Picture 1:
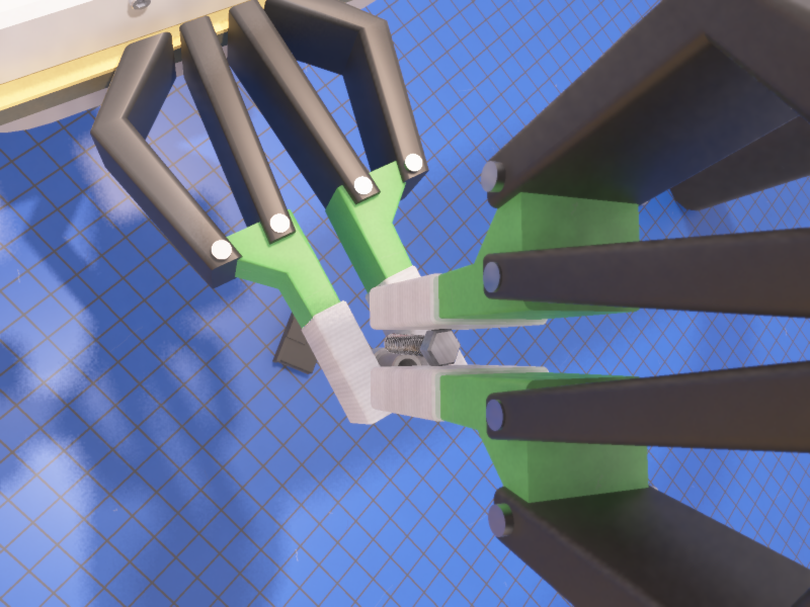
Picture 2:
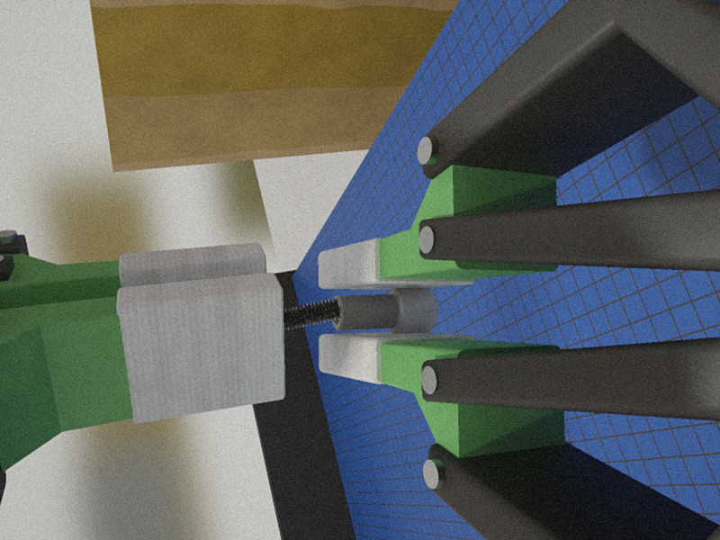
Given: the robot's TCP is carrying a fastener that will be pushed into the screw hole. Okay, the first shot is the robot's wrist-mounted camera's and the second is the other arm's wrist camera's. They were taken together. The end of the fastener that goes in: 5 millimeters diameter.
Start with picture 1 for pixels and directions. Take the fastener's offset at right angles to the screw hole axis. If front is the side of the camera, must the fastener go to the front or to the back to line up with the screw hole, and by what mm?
To the back, 4.7 mm.
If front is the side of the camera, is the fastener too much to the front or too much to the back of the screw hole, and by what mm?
Too much to the front, 4.7 mm.
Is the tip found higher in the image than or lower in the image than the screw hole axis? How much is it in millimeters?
6.4 mm higher
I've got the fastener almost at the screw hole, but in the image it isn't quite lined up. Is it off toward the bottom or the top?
top
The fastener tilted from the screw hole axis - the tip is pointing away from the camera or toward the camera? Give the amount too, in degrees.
13° toward
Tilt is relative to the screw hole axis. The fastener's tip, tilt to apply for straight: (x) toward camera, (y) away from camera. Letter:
y
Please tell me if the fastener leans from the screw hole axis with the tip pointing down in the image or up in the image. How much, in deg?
3° up
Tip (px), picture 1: [392, 343]
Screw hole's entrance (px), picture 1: [407, 369]
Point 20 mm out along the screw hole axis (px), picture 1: [437, 371]
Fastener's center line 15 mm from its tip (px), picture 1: [426, 346]
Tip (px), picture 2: [339, 308]
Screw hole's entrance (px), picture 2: [336, 313]
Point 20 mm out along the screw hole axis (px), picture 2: [250, 315]
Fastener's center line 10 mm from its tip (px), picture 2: [294, 317]
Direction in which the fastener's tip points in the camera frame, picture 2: [0.96, -0.19, 0.20]
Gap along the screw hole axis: 1.7 mm
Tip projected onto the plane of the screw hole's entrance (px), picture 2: [346, 308]
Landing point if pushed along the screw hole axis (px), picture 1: [390, 343]
